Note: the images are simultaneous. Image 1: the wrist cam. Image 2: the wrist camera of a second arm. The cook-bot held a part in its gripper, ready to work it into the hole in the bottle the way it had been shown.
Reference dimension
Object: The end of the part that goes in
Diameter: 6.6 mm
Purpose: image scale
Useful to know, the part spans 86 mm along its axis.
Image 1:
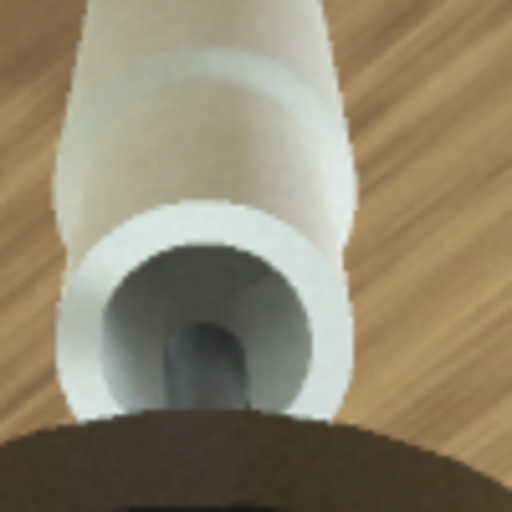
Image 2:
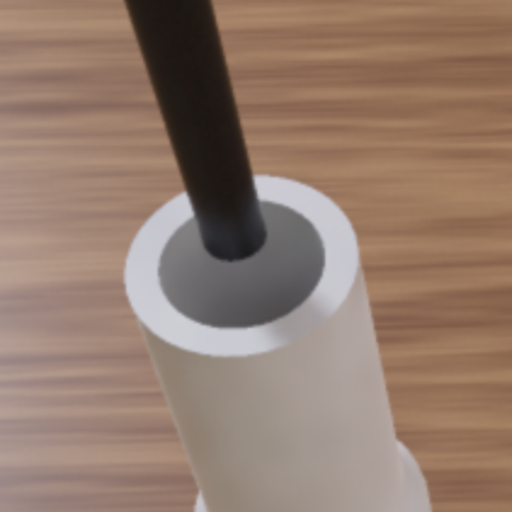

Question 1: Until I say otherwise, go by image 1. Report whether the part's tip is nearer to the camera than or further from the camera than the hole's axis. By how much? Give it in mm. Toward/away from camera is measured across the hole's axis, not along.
0.0 mm

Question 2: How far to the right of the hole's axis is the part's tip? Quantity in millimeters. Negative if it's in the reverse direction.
0.0

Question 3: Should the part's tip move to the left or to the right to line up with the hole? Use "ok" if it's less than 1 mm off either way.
ok

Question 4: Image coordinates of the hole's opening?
(204, 346)

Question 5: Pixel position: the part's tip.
(204, 362)

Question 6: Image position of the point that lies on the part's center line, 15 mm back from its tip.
(204, 439)

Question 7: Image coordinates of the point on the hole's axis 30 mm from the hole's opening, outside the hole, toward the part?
(204, 509)

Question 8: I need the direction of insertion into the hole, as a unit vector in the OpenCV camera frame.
[0.00, -0.34, 0.94]

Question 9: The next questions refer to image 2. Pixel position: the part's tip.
(234, 236)

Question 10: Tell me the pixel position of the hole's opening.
(242, 262)

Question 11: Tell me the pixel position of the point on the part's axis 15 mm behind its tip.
(199, 110)

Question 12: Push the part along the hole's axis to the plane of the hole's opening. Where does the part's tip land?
(242, 262)

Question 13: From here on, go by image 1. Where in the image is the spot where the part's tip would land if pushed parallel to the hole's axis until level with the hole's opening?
(204, 346)
